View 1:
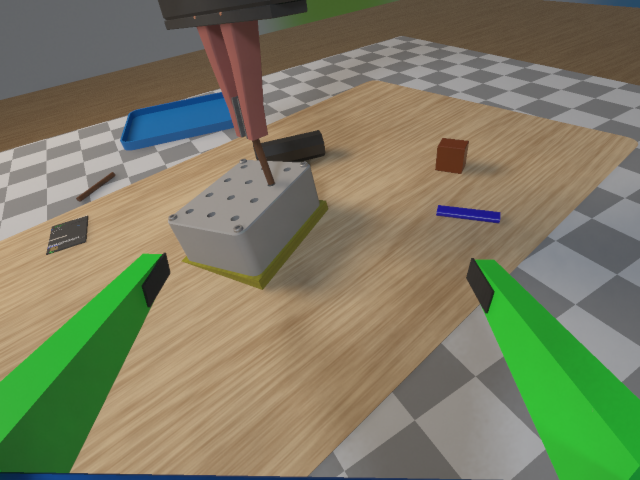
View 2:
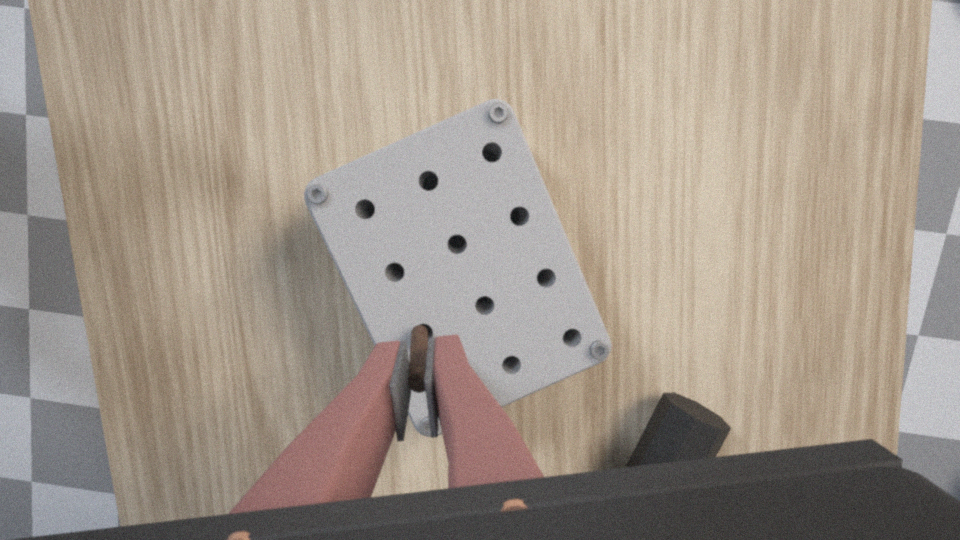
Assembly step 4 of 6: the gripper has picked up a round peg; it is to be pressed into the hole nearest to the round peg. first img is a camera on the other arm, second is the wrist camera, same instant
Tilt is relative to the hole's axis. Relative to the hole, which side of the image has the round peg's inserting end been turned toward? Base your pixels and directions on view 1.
Right
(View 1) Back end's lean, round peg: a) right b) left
b
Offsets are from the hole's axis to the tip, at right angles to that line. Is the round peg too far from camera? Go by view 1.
No
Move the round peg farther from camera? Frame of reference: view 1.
Yes
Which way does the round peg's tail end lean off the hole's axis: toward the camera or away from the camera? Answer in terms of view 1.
Away
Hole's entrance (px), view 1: (271, 184)
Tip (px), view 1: (271, 183)
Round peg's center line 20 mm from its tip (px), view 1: (263, 160)
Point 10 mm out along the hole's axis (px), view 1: (267, 173)
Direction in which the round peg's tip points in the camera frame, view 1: [0.25, 0.80, 0.55]
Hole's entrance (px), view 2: (423, 333)
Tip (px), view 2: (419, 332)
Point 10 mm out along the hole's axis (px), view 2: (421, 340)
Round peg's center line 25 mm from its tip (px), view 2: (419, 351)
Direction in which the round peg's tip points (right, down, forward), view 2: [-0.12, -0.11, 0.99]
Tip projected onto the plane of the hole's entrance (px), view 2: (419, 331)
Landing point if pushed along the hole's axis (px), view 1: (271, 184)
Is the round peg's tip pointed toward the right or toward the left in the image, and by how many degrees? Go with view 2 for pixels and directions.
Toward the left, 4°
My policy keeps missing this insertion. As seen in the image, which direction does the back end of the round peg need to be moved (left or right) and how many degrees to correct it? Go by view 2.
Left, 4 degrees
